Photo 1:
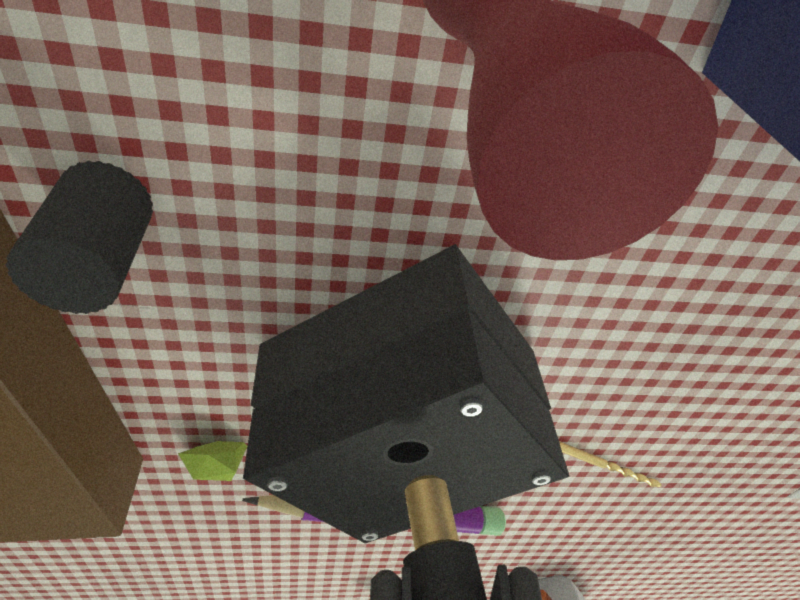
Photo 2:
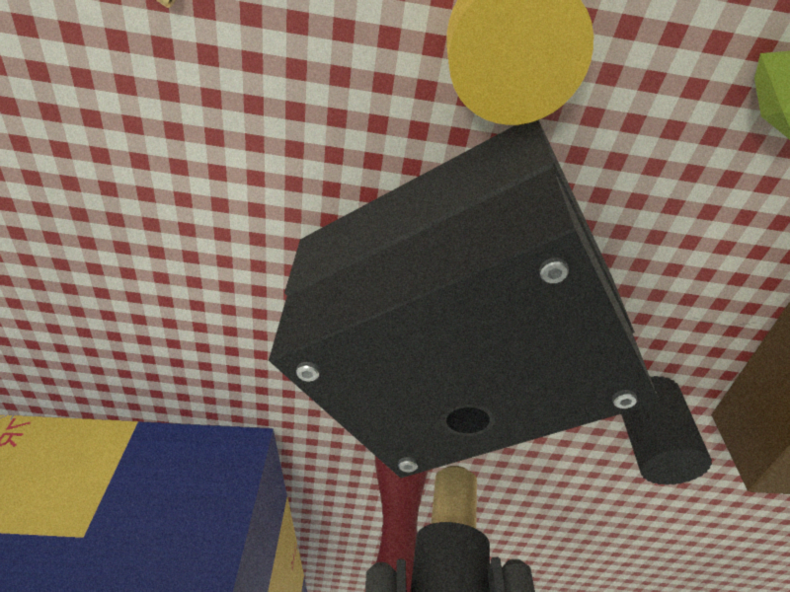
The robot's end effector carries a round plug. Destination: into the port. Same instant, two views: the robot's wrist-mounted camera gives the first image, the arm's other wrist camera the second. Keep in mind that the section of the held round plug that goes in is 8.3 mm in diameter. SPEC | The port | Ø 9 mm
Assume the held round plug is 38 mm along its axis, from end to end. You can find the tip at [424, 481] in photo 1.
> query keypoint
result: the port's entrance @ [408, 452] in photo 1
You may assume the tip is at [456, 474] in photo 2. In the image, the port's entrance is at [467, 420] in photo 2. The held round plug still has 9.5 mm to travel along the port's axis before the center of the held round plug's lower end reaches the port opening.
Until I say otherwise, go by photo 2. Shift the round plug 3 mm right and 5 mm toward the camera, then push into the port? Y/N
No. Tilt the round plug's tail end 5° right and 4° away from the camera, pivoting on its tip. Then make that move, and slide it straight in.
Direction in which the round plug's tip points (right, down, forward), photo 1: [-0.16, -0.73, 0.66]
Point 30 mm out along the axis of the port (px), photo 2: [478, 570]
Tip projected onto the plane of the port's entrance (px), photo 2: [454, 433]
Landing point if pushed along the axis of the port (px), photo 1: [419, 439]

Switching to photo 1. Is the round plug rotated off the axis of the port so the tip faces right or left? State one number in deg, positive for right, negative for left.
-5

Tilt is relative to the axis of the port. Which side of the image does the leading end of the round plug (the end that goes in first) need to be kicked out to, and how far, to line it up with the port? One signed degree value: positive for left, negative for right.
-5°
